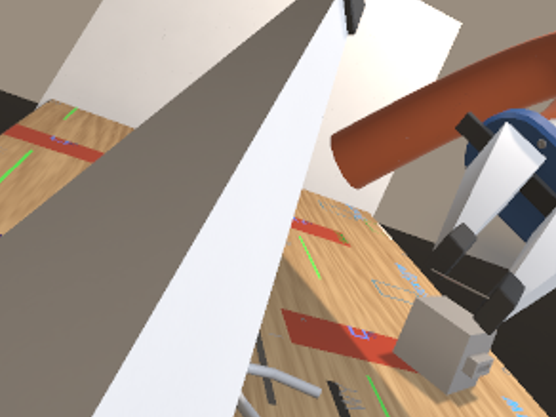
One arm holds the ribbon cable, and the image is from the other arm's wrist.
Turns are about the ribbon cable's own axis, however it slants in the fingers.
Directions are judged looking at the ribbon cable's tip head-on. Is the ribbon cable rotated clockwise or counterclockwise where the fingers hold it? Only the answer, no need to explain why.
Counterclockwise
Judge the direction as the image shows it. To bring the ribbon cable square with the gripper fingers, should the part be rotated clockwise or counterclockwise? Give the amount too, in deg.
Clockwise, 19 degrees
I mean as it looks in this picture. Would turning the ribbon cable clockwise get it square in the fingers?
Yes
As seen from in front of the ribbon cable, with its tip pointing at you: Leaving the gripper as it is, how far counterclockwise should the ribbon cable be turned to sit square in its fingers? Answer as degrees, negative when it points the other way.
-19
